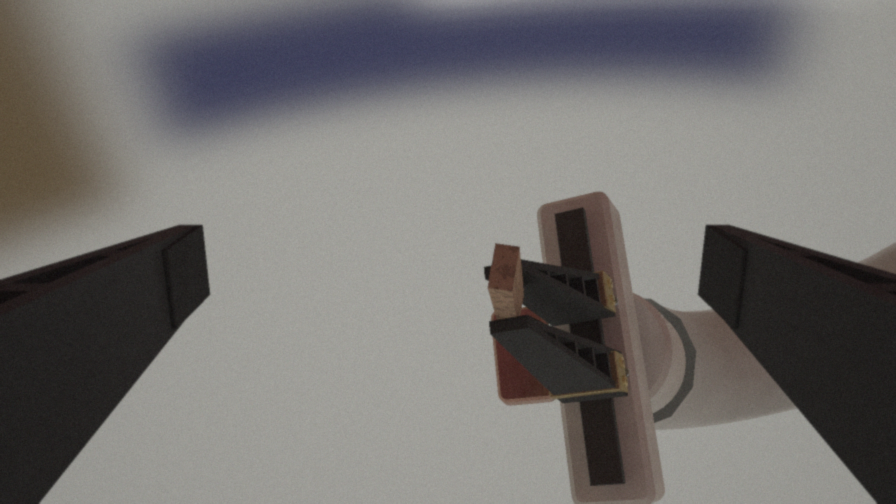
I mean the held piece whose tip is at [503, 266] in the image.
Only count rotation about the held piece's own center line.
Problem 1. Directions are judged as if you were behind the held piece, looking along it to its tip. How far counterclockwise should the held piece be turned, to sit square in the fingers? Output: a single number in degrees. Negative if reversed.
-15
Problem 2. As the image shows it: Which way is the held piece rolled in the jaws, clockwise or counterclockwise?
Clockwise
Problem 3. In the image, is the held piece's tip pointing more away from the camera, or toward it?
Toward
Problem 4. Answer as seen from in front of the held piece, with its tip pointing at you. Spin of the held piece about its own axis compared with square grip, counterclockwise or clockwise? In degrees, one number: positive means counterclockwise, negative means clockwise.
-15
